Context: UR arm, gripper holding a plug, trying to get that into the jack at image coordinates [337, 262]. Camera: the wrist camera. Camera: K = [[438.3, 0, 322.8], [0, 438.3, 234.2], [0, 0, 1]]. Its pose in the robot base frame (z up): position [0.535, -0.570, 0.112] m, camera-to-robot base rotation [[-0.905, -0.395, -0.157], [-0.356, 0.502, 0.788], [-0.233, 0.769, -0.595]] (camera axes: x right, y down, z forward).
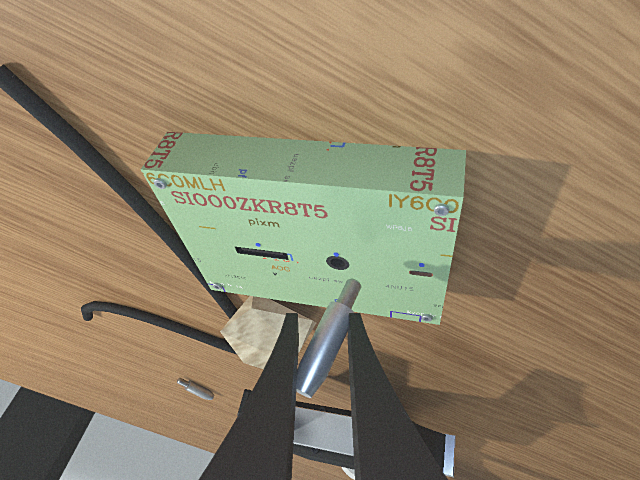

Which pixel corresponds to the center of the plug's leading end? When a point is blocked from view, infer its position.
(355, 281)
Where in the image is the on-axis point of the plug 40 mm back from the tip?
(302, 391)
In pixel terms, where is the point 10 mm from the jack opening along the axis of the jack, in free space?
(331, 285)
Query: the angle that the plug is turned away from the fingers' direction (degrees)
34 deg
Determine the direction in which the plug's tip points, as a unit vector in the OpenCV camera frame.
[0.43, -0.78, 0.46]
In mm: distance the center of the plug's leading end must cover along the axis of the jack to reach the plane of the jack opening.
12 mm
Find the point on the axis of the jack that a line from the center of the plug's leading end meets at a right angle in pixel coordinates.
(330, 289)
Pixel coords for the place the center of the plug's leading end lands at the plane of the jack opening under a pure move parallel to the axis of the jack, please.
(361, 253)
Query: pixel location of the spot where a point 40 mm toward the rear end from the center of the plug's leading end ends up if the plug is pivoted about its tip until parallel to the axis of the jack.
(328, 397)
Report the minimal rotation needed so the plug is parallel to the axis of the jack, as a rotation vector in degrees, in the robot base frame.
[10, -9, 0]
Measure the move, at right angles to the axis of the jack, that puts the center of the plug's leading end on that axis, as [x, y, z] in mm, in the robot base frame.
[4.7, 11.3, 0.0]
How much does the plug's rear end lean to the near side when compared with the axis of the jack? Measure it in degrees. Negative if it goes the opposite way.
-8
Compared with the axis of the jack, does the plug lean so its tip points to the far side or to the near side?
Near side
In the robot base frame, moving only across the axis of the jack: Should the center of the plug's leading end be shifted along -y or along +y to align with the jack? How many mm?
+y, 11 mm
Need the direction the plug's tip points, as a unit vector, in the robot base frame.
[-0.15, -0.18, -0.97]
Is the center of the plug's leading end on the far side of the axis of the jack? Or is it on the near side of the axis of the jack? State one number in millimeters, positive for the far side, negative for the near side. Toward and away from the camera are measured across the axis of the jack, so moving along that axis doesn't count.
-10
